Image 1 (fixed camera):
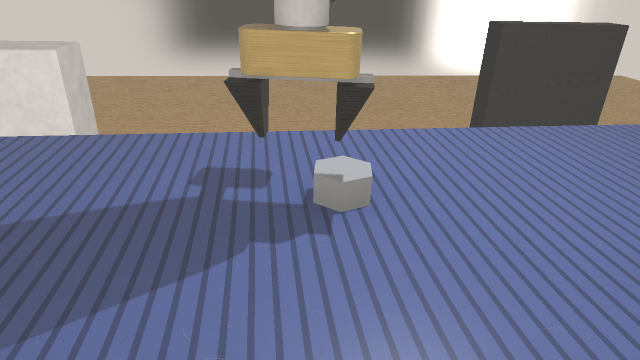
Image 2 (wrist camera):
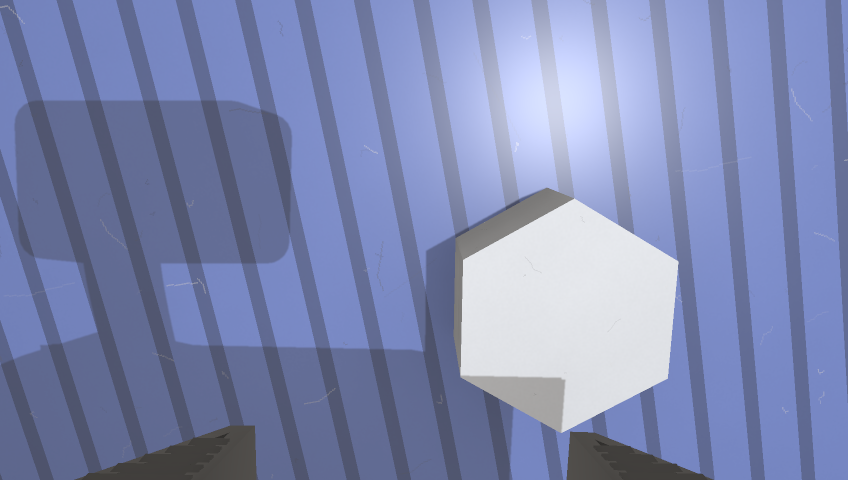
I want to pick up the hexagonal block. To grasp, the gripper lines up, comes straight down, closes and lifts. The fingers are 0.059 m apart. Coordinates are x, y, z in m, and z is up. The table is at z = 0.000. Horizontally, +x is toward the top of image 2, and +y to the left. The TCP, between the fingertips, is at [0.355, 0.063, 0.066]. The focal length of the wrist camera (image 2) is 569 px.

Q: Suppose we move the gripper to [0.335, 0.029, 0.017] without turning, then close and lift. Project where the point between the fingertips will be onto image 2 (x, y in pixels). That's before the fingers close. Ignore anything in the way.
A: [536, 436]

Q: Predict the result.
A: A finger catches its edge, and pushes it aside.

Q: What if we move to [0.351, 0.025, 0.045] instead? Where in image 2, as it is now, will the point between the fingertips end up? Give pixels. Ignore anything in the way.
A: [581, 431]

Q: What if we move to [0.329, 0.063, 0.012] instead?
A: [414, 445]

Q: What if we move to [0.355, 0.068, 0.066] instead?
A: [386, 472]
